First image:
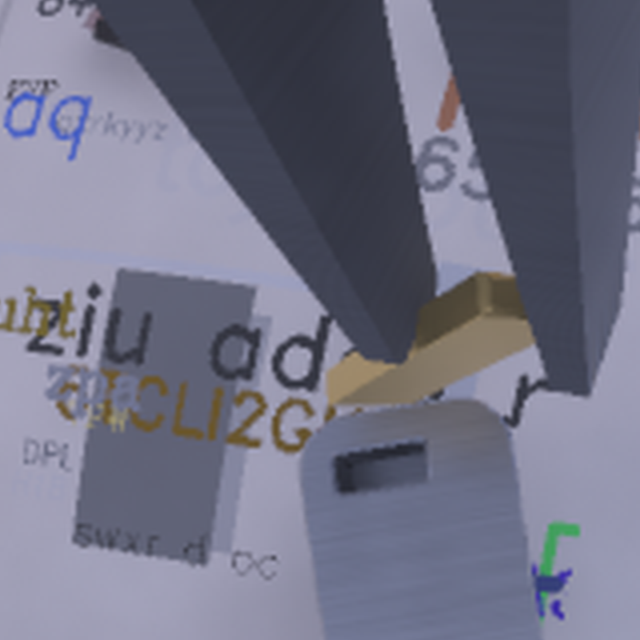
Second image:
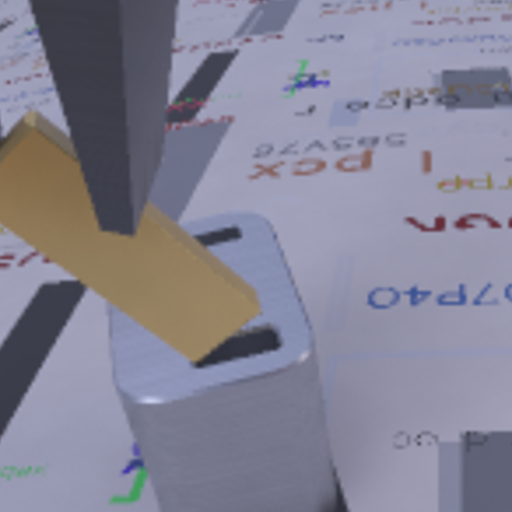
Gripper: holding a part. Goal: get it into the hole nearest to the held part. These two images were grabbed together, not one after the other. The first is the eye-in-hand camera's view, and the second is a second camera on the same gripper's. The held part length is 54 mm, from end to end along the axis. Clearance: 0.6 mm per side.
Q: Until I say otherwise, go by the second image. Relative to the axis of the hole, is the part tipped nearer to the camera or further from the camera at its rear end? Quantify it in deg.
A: 2° nearer
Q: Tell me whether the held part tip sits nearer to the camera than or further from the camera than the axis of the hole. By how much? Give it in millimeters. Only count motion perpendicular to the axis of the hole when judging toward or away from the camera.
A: 12.7 mm nearer
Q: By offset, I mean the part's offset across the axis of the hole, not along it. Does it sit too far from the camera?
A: No.
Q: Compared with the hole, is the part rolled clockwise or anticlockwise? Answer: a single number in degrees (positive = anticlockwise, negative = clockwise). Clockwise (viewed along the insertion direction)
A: -2
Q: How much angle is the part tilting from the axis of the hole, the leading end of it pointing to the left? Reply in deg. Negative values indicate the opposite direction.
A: -32
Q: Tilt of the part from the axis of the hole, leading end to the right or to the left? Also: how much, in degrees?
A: 32° right
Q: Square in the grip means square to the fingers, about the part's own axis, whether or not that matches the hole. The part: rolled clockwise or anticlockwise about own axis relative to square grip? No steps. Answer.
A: anticlockwise
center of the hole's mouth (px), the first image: (380, 466)
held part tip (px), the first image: (366, 389)
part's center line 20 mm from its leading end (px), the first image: (417, 360)
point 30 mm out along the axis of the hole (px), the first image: (359, 452)
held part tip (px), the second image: (228, 329)
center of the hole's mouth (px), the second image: (234, 345)
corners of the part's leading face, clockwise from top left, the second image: (195, 344), (258, 295), (263, 313), (198, 363)
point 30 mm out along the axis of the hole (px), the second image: (206, 222)
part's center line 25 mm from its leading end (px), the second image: (129, 253)
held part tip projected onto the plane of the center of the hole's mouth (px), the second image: (241, 386)
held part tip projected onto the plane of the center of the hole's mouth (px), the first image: (376, 401)
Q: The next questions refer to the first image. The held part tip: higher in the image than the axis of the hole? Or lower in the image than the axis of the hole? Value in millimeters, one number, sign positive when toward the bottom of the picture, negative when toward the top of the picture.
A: -12.7
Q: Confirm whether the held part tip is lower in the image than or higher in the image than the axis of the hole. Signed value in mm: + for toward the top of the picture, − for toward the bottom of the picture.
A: 12.7
